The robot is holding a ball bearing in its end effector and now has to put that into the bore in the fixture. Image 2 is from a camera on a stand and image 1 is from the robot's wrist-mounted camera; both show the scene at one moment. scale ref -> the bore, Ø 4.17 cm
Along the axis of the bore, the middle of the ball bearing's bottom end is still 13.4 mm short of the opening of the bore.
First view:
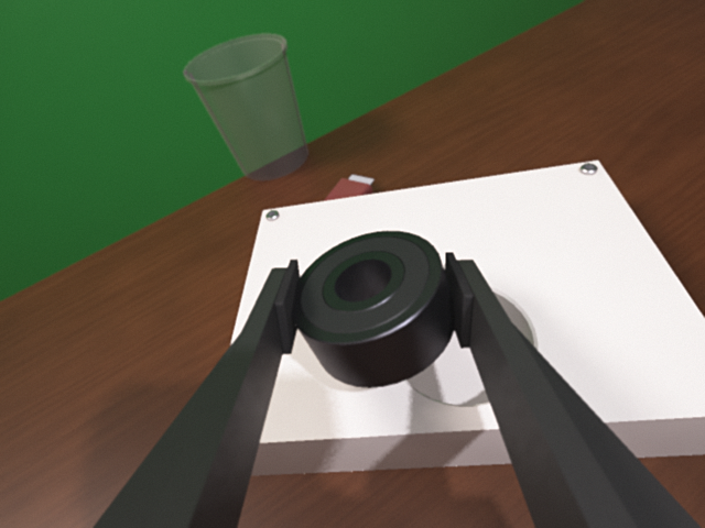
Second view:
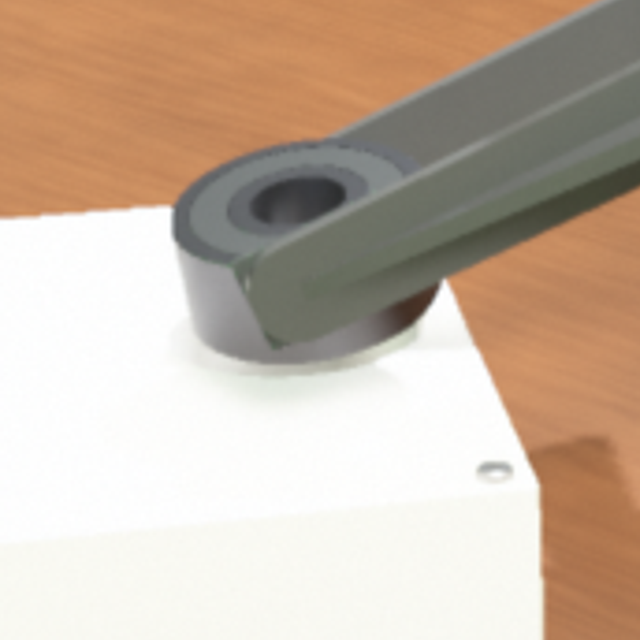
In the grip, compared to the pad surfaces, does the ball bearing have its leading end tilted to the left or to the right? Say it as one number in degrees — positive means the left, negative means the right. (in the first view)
-16
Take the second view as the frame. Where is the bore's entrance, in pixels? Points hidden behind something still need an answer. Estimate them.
[293, 327]
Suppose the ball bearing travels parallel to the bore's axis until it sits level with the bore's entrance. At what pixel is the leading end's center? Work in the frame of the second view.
[320, 373]
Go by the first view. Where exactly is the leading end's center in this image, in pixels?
[382, 324]
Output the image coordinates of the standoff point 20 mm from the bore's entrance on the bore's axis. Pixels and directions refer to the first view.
[458, 296]
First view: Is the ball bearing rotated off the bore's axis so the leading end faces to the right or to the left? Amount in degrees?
8° right
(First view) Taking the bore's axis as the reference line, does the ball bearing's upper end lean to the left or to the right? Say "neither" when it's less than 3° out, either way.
Left
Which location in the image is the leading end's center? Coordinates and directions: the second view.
[316, 296]
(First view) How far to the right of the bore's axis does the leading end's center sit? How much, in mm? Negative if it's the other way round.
-21
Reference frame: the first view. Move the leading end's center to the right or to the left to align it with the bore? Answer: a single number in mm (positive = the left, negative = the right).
-21
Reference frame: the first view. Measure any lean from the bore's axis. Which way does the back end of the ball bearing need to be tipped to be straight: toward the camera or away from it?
The back end needs to be tipped toward the camera.
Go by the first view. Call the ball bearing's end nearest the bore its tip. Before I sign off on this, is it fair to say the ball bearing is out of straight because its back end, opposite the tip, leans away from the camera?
Yes
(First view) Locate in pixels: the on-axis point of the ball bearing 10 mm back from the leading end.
[371, 299]
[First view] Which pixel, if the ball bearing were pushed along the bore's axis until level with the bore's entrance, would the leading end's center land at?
[389, 348]
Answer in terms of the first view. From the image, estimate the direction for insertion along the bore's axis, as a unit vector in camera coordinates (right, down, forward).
[0.20, 0.66, 0.72]
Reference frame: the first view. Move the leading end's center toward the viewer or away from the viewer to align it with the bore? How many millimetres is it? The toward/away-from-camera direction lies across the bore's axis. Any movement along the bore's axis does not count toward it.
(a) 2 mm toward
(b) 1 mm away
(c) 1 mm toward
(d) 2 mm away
d
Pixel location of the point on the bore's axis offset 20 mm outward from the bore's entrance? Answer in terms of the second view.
[287, 214]
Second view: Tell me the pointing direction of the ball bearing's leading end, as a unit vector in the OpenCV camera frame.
[0.09, 0.86, 0.51]
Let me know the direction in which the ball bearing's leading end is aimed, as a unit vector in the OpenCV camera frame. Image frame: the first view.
[0.34, 0.73, 0.59]
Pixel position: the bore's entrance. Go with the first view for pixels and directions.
[459, 336]
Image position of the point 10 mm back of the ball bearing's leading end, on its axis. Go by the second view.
[305, 242]
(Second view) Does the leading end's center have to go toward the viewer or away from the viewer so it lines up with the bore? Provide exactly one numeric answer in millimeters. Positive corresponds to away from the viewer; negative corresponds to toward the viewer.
+21
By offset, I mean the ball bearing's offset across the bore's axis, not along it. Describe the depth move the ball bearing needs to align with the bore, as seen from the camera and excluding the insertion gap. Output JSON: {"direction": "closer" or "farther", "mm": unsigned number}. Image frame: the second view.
{"direction": "farther", "mm": 21}
